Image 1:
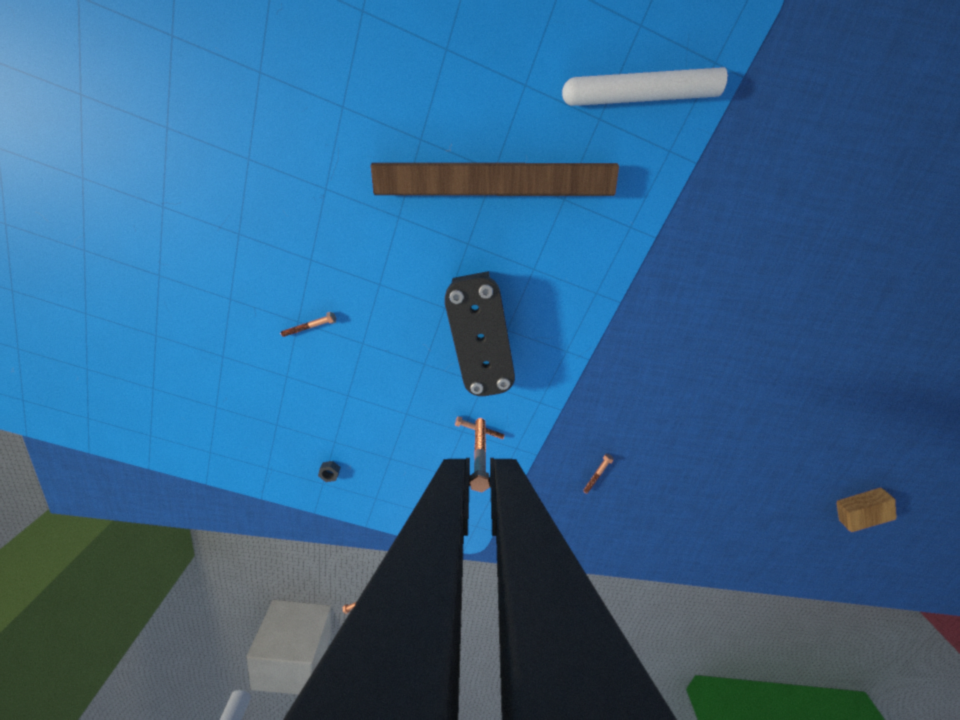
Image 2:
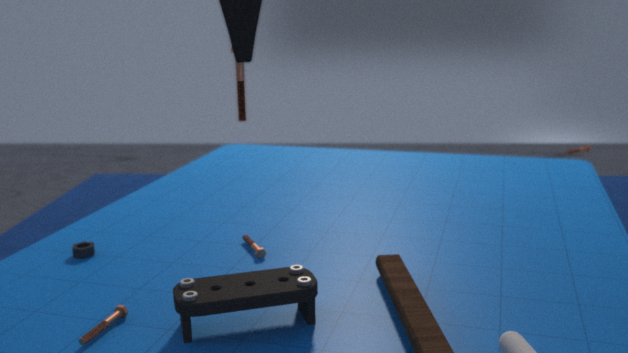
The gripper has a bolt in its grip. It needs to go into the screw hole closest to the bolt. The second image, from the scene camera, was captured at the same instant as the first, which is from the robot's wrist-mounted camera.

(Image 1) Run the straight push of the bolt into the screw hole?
Yes. It's lined up and straight, so slide it straight in.
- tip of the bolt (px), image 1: (480, 422)
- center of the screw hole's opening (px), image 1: (480, 338)
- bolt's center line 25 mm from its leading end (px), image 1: (479, 483)
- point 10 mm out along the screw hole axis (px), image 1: (480, 348)
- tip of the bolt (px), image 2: (242, 120)
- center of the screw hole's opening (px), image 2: (249, 283)
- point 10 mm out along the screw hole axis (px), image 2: (248, 258)
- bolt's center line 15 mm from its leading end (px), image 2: (240, 77)
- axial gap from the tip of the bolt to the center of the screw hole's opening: 61.1 mm
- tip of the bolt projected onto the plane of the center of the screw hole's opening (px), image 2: (249, 283)
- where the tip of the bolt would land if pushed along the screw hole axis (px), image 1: (480, 338)
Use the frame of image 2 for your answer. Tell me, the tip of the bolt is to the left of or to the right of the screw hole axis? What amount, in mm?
0.0 mm
